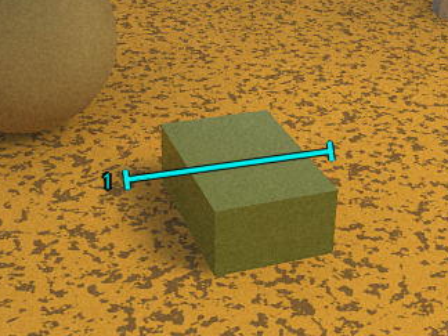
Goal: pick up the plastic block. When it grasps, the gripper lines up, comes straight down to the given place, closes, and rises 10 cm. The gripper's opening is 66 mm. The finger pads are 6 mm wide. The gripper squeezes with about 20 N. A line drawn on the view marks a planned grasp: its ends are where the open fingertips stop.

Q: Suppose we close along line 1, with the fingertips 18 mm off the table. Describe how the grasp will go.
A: It's held firmly, and lifts cleanly.
